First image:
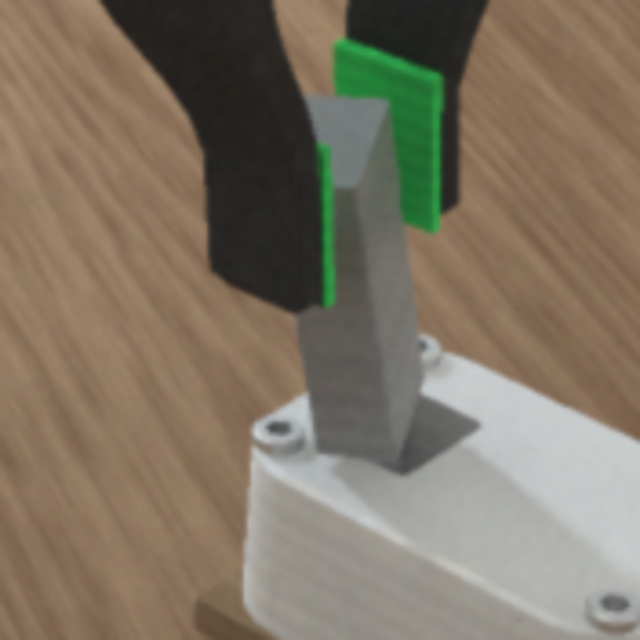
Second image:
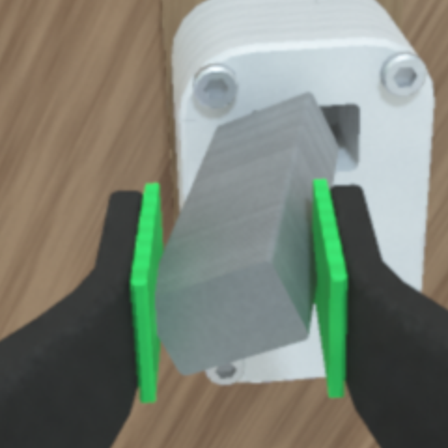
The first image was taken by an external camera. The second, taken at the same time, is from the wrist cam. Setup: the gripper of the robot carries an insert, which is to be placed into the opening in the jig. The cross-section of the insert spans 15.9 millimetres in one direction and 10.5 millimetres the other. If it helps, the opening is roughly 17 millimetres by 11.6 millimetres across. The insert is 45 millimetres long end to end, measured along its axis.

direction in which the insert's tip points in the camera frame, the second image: [0.17, -0.41, 0.90]
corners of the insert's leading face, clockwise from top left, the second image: (214, 127), (311, 90), (340, 151), (244, 185)
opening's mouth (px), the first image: (409, 433)
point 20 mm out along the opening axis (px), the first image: (423, 300)
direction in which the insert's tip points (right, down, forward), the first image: [0.21, 0.69, 0.69]
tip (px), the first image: (371, 414)
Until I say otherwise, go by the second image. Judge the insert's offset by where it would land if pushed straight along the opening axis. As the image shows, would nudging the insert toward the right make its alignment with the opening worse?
No
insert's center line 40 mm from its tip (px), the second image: (232, 292)
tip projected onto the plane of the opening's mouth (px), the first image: (368, 439)
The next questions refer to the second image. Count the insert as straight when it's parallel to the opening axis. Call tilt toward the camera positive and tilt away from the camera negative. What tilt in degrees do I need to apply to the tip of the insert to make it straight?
+6°
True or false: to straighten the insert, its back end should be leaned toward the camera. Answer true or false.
false
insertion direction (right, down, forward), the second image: [-0.10, -0.42, 0.90]
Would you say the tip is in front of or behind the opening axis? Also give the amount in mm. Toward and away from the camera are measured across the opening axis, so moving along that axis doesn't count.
in front, 4.0 mm
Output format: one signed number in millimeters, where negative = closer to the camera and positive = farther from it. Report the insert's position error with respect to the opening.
-4.0
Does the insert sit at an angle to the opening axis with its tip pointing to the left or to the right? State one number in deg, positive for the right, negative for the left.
14
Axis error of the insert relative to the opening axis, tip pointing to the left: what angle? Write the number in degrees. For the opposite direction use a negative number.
-14
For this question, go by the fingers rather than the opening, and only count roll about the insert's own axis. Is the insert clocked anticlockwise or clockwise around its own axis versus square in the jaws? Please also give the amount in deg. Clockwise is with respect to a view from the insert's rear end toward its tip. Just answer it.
anticlockwise, 25 degrees
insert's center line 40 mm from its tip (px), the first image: (335, 175)
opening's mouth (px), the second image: (304, 141)
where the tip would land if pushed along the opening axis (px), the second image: (273, 127)
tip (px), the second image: (276, 139)
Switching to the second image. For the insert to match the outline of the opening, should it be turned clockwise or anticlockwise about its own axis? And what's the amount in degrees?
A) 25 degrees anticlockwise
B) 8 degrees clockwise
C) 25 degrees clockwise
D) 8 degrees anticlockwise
C
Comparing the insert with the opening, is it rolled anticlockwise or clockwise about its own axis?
anticlockwise
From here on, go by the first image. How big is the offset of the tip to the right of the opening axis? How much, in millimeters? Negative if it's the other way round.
-5.0
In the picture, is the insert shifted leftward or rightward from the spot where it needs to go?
It's shifted leftward.
